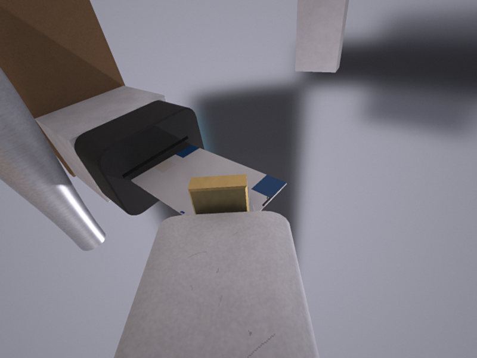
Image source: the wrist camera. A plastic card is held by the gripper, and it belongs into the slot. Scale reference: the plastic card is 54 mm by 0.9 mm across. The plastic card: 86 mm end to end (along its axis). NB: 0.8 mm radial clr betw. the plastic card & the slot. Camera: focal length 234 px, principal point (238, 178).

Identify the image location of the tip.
(164, 161)

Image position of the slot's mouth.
(158, 155)

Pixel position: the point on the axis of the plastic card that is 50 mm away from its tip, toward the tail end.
(213, 185)

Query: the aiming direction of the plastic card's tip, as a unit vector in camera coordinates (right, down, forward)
[-0.77, -0.34, 0.54]

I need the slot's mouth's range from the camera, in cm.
17.6 cm

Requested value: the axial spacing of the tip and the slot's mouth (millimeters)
0.3 mm

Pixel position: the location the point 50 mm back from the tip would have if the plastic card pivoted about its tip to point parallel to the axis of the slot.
(212, 185)

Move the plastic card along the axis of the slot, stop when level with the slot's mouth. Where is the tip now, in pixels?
(163, 161)

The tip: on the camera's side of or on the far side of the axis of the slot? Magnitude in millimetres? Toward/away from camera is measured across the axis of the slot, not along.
Far side, 6.7 mm

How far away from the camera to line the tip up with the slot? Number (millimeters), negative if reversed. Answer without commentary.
-6.7

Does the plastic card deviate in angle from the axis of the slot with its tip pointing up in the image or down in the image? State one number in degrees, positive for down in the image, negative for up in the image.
0

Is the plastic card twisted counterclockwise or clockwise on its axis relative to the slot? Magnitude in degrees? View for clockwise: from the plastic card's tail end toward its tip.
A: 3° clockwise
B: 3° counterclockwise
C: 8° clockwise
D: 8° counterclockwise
A

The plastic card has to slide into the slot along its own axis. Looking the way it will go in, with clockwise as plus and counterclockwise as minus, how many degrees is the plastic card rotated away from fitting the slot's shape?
+3°

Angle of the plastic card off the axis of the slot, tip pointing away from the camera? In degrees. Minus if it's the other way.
-1

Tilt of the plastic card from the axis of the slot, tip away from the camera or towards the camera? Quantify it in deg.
Towards, 1°
